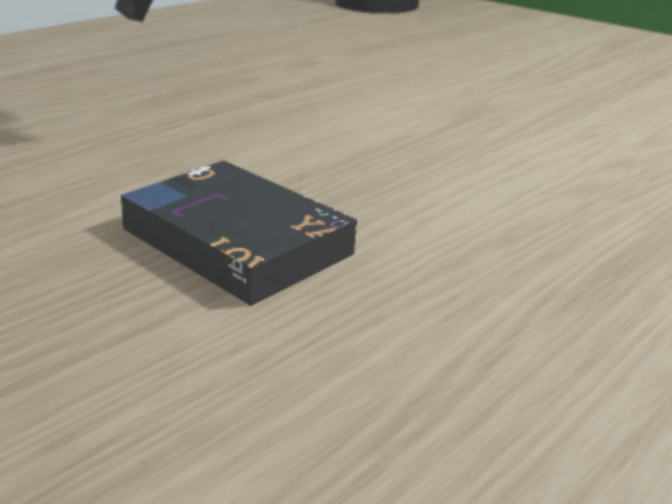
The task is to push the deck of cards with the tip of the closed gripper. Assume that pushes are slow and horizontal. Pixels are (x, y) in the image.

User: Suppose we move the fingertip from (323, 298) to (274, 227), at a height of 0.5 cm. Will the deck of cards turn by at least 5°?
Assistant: Yes.
